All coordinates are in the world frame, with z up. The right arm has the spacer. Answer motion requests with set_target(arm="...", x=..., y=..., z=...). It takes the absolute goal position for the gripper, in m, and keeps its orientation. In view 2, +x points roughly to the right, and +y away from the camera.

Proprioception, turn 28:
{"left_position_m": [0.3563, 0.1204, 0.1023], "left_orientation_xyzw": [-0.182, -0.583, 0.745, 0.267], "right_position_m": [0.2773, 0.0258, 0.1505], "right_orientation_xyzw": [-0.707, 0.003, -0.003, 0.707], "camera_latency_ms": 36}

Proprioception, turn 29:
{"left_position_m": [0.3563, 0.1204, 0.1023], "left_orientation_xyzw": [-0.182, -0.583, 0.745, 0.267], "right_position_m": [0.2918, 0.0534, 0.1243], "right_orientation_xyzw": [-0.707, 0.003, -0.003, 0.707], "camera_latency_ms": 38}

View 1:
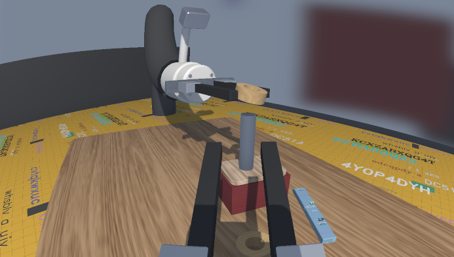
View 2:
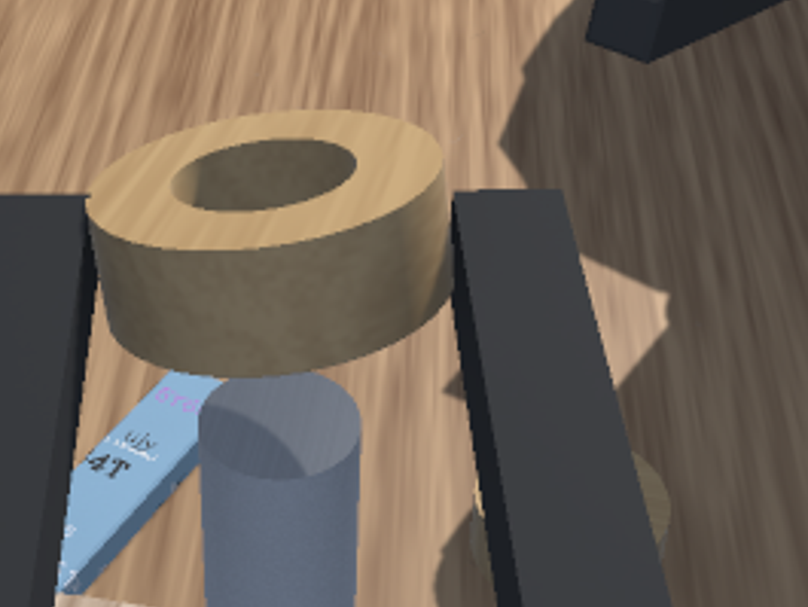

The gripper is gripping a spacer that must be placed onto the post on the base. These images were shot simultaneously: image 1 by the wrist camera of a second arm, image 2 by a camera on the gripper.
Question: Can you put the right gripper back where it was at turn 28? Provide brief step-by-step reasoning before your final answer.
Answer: Now at [0.2918, 0.0534, 0.1243]
Move by [-0.0145, -0.0276, 0.0262]
x: 0.2918 - 0.0145 = 0.2773
y: 0.0534 - 0.0276 = 0.0258
z: 0.1243 + 0.0262 = 0.1505
=> set_target(arm="right", x=0.2773, y=0.0258, z=0.1505)
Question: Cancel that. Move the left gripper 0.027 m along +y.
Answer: set_target(arm="left", x=0.3563, y=0.1474, z=0.1023)
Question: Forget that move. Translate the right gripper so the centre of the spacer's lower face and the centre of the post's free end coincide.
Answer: set_target(arm="right", x=0.2916, y=0.0534, z=0.1079)
